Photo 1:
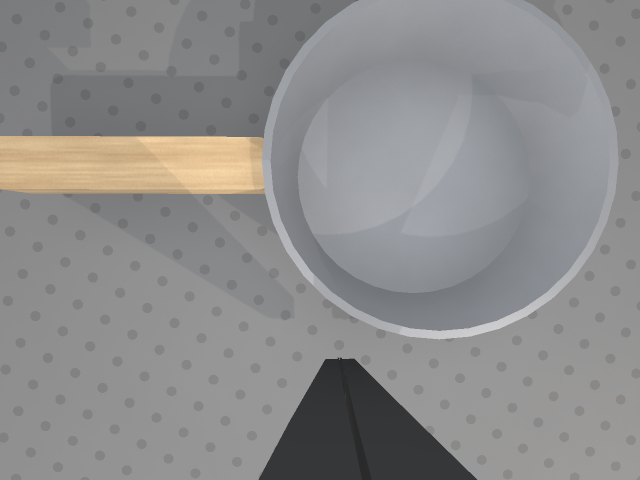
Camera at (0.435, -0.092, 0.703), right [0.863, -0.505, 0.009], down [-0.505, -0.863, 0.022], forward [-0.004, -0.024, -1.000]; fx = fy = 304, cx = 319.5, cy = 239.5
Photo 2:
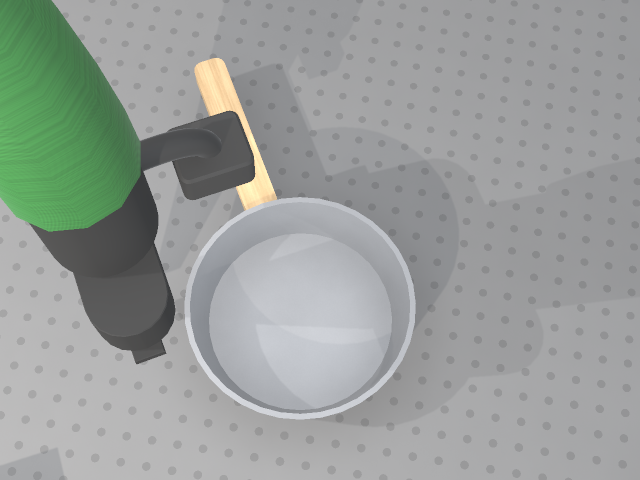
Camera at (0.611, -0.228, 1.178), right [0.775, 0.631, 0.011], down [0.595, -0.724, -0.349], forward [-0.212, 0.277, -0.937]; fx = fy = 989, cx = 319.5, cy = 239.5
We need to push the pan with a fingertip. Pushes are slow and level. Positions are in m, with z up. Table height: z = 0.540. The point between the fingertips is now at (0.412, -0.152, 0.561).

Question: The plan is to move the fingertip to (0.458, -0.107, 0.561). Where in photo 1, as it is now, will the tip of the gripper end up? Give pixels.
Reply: (376, 234)

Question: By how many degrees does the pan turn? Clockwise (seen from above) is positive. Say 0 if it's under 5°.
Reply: 0

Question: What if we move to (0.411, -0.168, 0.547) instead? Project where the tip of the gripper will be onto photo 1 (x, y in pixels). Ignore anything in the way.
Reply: (351, 383)

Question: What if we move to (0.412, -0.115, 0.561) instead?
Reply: (299, 300)
